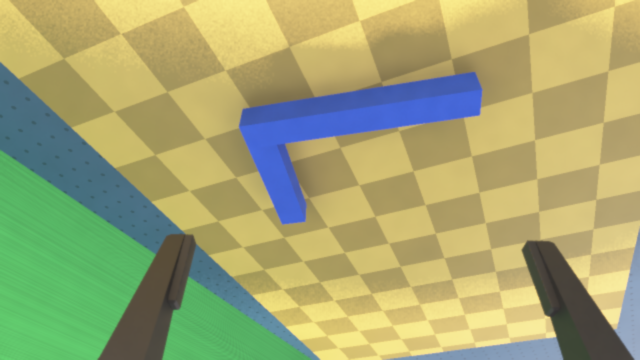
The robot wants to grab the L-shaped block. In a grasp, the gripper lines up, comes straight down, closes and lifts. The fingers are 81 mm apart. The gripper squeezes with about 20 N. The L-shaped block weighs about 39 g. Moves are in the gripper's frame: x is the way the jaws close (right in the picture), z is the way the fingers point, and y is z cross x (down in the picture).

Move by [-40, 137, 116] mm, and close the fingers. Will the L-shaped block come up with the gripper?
No

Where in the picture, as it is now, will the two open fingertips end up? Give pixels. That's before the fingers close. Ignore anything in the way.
[213, 212] and [335, 215]

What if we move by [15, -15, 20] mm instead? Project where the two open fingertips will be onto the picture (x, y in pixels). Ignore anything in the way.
[258, 140] and [580, 145]

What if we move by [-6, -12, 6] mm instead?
[165, 188] and [507, 194]
